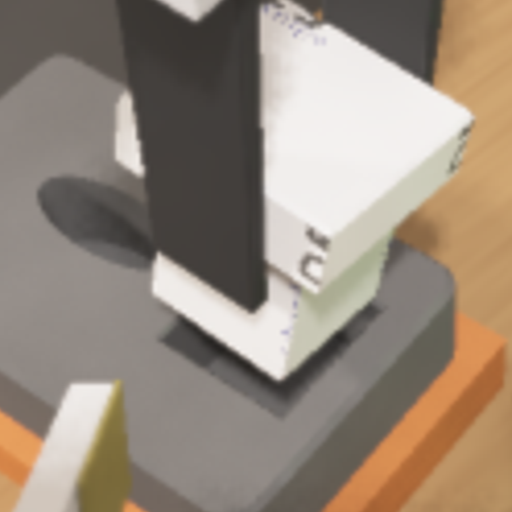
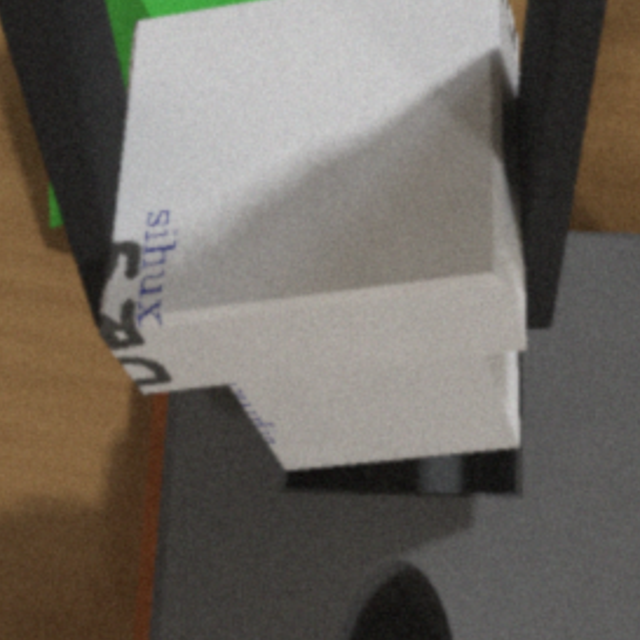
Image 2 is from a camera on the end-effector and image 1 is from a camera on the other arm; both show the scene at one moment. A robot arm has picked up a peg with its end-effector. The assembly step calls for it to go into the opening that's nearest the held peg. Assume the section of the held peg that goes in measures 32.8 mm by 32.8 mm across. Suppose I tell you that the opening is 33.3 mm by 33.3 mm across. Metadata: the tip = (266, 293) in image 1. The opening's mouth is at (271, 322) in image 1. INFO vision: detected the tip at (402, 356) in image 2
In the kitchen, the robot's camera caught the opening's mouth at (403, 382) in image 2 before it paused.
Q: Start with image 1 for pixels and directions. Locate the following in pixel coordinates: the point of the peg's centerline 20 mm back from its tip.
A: (280, 223)
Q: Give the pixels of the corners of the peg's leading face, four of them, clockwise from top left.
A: (152, 292), (252, 214), (375, 295), (280, 380)
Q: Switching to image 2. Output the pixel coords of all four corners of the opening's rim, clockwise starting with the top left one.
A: (295, 278), (516, 283), (516, 491), (284, 486)
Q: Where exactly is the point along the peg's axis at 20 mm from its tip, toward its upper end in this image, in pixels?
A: (366, 278)
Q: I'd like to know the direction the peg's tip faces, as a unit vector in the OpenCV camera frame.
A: [0.24, 0.44, 0.87]
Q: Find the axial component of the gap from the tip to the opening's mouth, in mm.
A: 10
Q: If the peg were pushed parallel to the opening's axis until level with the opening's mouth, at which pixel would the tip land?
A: (401, 382)
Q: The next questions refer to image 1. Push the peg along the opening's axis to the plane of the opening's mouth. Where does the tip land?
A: (271, 321)
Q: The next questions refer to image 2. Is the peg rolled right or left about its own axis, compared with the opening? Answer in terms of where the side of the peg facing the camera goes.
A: right
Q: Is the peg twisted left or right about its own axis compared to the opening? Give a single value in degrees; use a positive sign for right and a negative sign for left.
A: 2
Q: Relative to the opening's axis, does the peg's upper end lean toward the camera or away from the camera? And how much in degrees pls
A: 8° away
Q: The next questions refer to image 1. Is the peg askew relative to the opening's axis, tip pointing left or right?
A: left
